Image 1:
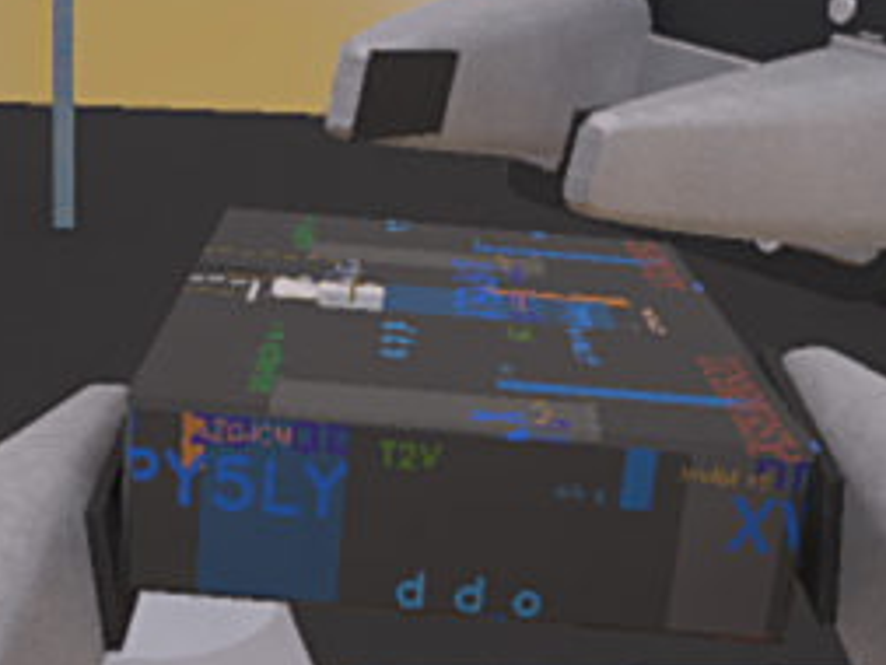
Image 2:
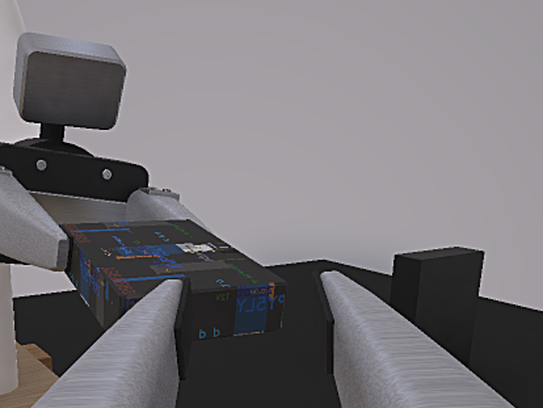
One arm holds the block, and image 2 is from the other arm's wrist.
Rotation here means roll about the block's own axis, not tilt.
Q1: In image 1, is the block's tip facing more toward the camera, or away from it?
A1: Away
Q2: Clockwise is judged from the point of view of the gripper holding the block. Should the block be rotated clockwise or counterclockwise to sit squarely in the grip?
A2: Counterclockwise
